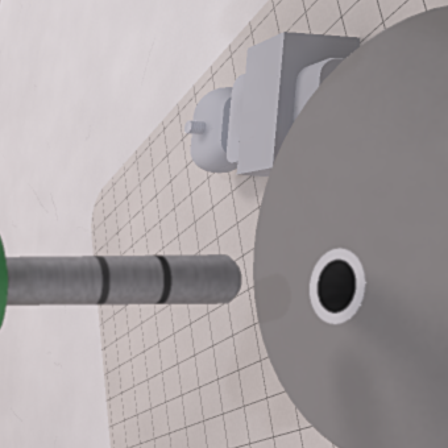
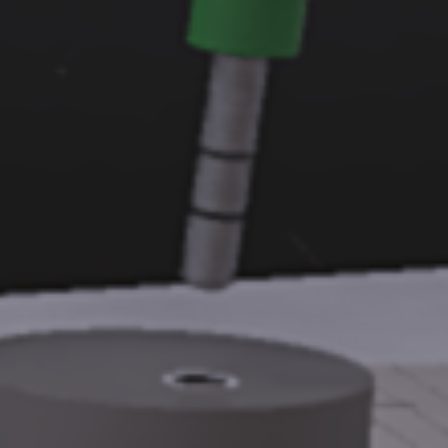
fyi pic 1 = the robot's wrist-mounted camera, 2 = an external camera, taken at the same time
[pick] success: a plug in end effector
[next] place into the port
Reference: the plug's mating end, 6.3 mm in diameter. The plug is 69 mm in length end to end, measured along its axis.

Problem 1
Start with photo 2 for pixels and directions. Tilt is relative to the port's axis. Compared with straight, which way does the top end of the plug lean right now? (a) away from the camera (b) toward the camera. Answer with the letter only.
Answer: b
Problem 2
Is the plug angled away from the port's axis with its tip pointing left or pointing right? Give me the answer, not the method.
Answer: left
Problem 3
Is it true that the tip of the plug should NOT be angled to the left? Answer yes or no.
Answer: yes
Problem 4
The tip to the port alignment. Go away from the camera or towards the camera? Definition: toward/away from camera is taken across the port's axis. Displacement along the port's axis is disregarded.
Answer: away
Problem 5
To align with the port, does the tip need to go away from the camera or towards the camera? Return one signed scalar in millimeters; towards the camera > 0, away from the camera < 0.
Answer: -1.6
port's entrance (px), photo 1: (336, 286)
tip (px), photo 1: (232, 279)
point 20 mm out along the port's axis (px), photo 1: (177, 274)
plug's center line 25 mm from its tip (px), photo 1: (33, 280)
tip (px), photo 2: (205, 286)
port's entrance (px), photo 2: (200, 380)
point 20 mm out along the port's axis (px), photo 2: (211, 221)
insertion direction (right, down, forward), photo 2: [-0.01, 0.96, 0.27]
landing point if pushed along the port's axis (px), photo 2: (199, 383)
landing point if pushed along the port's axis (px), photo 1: (327, 286)
